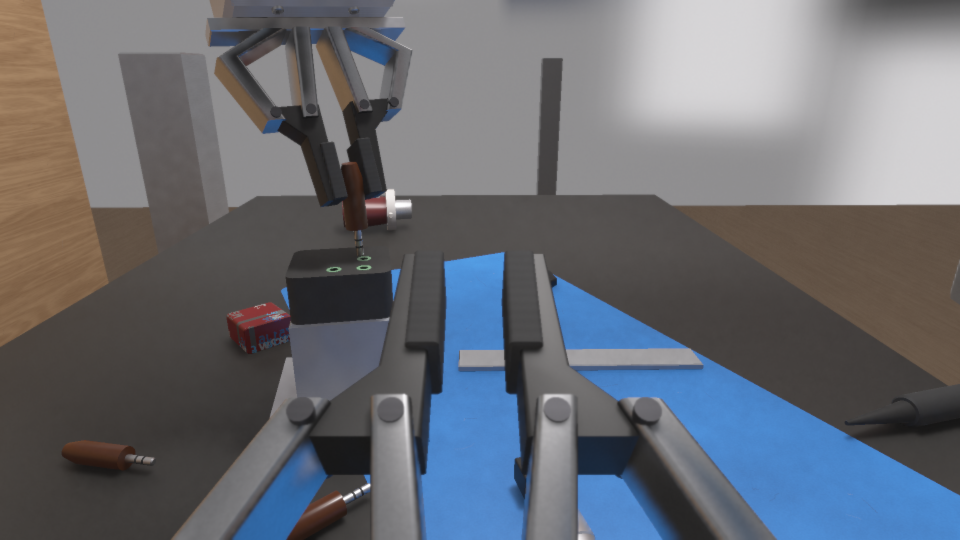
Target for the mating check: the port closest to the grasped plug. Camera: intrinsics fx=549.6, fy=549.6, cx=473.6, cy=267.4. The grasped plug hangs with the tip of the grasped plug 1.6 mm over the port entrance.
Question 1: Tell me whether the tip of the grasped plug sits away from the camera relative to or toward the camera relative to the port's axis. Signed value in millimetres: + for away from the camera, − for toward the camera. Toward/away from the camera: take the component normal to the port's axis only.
0.7
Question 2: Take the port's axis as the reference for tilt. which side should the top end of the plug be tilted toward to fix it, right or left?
right
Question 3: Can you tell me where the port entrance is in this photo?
(364,258)
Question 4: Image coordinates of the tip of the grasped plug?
(360,255)
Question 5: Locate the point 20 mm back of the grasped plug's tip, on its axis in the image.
(355,215)
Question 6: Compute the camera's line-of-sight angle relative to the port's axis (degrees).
71.8
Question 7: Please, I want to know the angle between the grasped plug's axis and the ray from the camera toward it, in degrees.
71.1
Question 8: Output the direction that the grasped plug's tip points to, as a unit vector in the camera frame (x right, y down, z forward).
[0.04, 0.93, 0.36]
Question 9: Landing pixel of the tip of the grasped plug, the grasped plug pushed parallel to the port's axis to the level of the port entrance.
(360,258)
